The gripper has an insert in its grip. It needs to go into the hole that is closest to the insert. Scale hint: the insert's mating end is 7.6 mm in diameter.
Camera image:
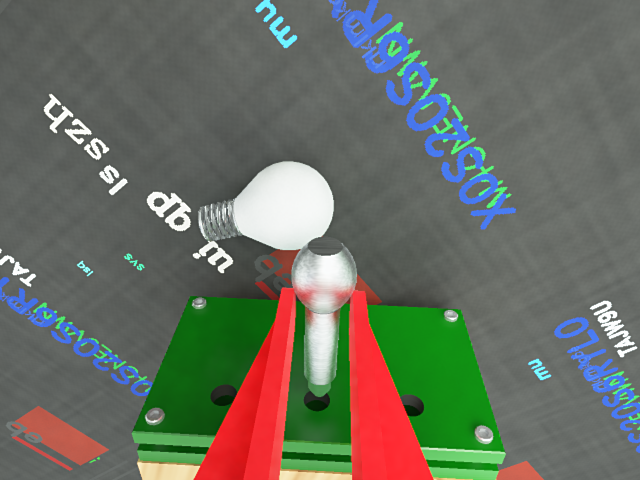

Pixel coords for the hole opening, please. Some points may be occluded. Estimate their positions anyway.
(316, 400)

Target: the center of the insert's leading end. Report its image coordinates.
(319, 391)

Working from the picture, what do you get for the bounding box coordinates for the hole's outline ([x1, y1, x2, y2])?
[303, 389, 330, 411]

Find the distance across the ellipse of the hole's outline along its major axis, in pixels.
26 px

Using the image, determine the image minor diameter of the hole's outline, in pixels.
22 px

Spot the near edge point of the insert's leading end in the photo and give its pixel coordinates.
(319, 396)

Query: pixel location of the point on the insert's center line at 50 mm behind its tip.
(324, 270)

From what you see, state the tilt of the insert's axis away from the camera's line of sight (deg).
39.2 deg

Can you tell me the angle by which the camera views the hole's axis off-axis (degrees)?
38.3 deg

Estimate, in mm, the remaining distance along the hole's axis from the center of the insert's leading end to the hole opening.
2 mm

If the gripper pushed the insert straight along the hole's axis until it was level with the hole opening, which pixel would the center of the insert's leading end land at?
(319, 394)

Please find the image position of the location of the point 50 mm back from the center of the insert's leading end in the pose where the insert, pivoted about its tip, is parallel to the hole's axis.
(324, 270)

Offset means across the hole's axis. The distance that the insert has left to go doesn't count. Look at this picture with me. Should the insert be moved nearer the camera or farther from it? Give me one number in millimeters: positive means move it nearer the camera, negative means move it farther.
+2 mm
